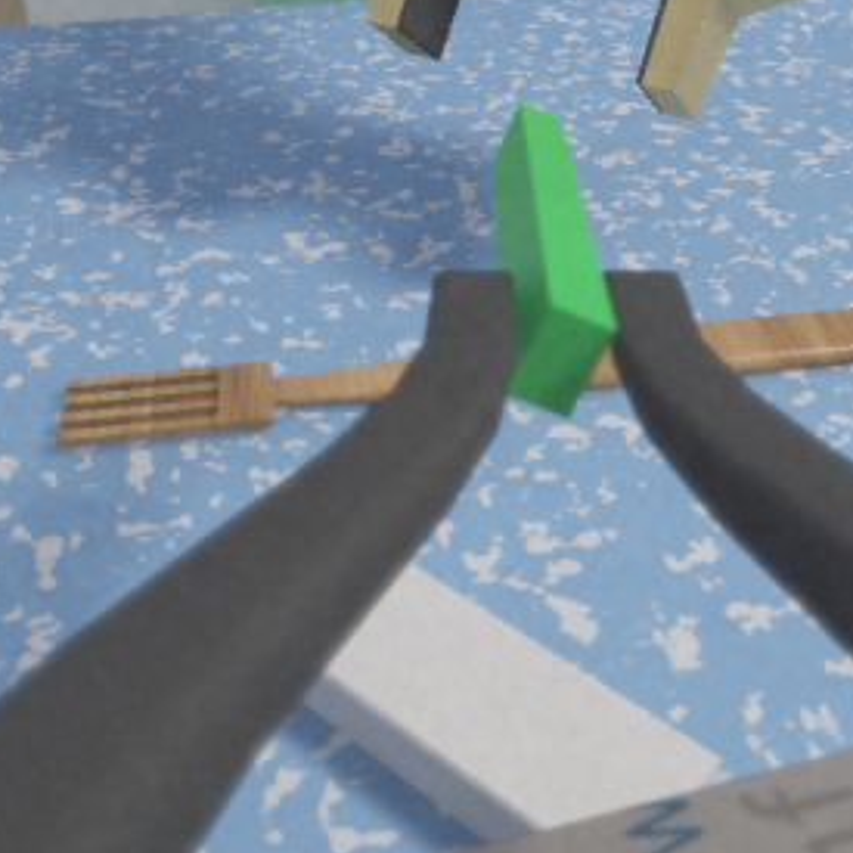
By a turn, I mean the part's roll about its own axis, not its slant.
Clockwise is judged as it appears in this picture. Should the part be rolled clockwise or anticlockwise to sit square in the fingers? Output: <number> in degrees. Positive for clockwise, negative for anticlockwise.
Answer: -24.7
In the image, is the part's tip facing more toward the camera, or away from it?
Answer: Away
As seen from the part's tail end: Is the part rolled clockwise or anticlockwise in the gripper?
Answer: Clockwise
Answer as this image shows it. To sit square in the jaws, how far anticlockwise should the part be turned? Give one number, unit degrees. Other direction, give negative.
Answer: 24.7
